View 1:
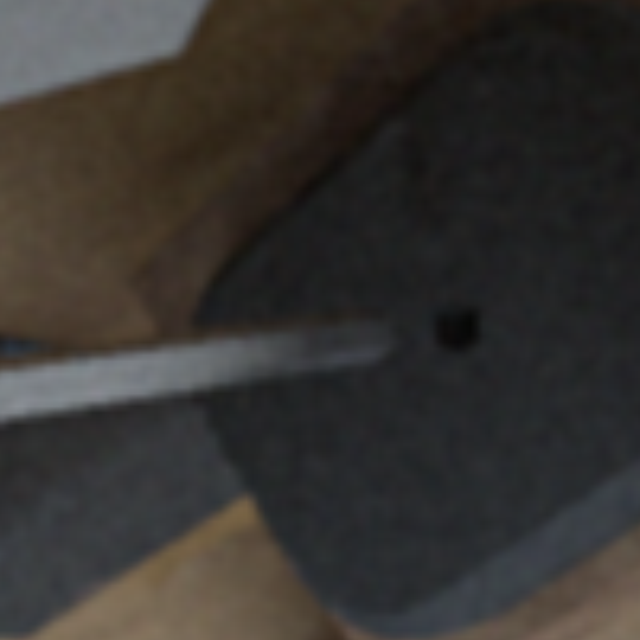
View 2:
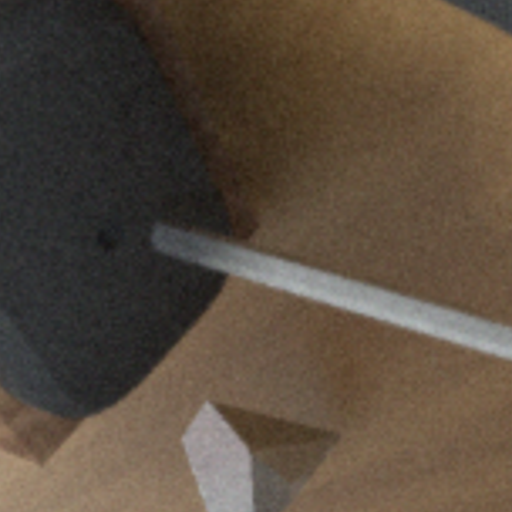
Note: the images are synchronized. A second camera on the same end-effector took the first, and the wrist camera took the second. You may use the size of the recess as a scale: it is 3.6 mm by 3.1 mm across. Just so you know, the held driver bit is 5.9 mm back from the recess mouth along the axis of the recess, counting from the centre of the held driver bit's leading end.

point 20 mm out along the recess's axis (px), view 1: [240, 350]
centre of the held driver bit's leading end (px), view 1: [373, 333]
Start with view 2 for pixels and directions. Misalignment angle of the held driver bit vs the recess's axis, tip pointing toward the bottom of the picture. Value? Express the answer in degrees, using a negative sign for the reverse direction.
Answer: 1
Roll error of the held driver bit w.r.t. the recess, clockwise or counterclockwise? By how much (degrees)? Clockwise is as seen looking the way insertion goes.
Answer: Can't tell exactly from this view: probably between 16° clockwise and 13° counterclockwise. A closer look or another angle would help.
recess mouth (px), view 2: [111, 233]
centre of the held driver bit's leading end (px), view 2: [162, 234]
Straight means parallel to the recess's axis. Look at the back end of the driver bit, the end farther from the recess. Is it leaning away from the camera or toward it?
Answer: Toward it
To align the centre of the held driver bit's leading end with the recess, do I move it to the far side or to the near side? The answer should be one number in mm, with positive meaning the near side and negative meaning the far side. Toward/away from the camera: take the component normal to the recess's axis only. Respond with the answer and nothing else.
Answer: -1
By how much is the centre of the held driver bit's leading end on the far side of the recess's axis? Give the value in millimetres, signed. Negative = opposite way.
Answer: -1
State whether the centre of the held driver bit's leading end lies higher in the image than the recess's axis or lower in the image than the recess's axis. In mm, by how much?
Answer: 1 mm higher
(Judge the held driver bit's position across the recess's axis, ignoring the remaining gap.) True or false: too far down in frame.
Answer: False
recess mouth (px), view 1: [456, 327]
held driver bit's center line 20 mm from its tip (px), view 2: [338, 287]
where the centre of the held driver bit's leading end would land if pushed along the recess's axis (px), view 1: [433, 326]
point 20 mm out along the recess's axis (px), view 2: [285, 292]
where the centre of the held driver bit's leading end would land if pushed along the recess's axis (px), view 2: [112, 218]
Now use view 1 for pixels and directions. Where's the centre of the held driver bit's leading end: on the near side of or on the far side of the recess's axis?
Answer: far side
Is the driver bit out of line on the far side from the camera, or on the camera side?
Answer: On the far side from the camera, 2 mm.
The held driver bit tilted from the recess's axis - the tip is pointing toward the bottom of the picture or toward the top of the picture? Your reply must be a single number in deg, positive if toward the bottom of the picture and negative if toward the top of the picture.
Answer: -1
